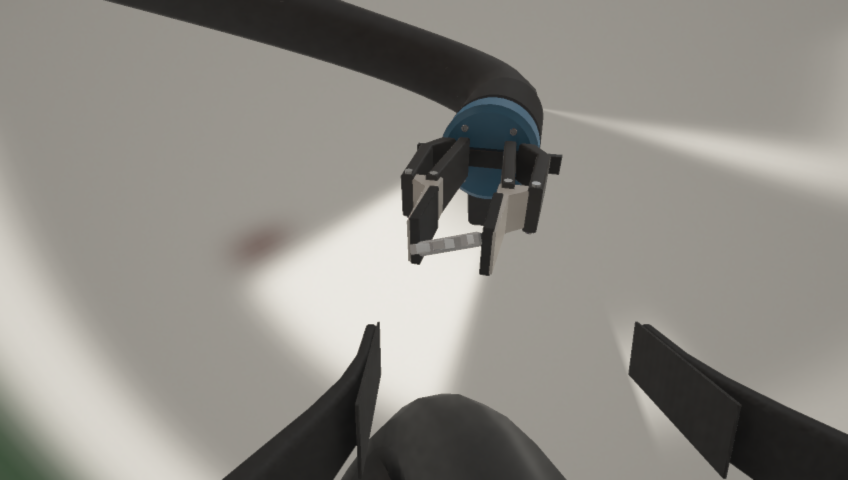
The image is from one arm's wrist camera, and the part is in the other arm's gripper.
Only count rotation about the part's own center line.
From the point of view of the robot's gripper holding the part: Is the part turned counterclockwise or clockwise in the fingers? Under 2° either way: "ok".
Clockwise
